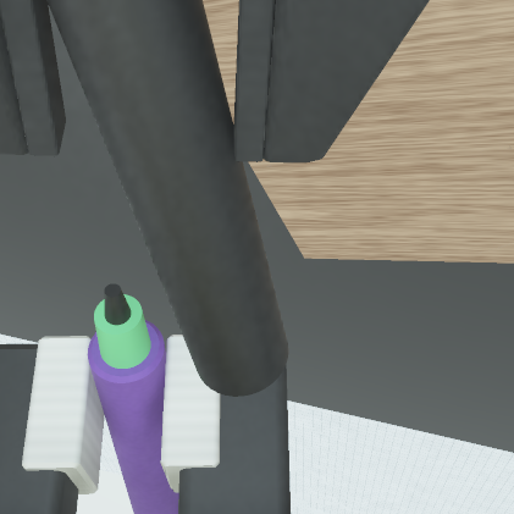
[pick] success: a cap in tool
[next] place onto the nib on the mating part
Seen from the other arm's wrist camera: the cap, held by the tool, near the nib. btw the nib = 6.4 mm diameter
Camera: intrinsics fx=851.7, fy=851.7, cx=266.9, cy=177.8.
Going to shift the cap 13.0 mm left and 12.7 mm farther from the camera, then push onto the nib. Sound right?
No. Tilt the cap's tail end 8° right and 3° closer to the camera, pivoting on its leading end. Then make that move, and push it straight on.
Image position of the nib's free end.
(112, 290)
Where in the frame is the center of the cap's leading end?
(242, 355)
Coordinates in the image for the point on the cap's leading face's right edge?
(287, 343)
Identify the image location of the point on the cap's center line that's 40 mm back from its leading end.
(145, 57)
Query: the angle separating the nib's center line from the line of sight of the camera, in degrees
37°
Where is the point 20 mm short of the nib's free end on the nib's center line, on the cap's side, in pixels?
(85, 171)
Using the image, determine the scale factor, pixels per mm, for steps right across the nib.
8.8
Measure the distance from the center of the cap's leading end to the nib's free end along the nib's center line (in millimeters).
2.2 mm
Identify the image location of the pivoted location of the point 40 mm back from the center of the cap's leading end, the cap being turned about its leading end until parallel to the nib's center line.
(228, 58)
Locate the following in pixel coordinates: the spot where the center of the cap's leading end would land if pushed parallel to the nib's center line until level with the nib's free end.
(242, 366)
